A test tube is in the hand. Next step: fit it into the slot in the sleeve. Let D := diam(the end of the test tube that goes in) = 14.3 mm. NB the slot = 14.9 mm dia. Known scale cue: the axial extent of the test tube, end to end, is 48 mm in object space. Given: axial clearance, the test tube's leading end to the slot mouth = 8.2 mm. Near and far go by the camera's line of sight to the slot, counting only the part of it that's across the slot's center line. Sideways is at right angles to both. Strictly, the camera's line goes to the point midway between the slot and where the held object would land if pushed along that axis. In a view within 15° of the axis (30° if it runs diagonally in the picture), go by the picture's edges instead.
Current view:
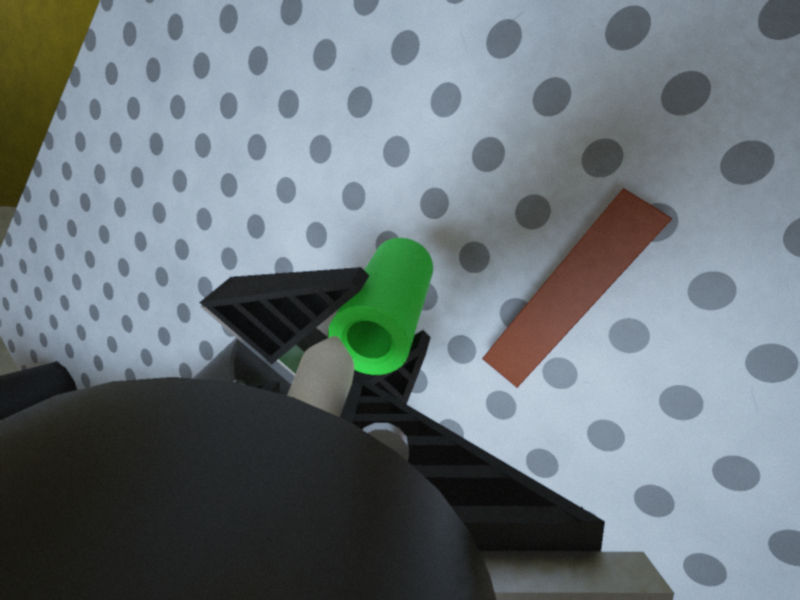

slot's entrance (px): (367, 342)
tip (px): (334, 341)
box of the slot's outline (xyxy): [345, 323, 390, 361]
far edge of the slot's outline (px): (359, 358)
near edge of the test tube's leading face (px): (336, 336)
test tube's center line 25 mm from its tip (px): (319, 394)
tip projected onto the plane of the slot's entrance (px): (343, 325)
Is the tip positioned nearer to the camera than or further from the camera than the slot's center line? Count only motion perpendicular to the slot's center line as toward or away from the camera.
nearer
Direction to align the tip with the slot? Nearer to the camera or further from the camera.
further
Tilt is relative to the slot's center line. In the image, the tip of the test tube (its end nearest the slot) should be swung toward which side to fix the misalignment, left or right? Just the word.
right
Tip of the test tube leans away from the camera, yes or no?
Yes
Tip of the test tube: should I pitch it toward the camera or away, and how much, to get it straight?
Toward, 11°
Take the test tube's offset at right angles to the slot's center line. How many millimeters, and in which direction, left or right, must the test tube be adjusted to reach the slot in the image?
9 mm, right
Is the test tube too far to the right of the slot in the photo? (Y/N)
N
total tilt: 13 deg
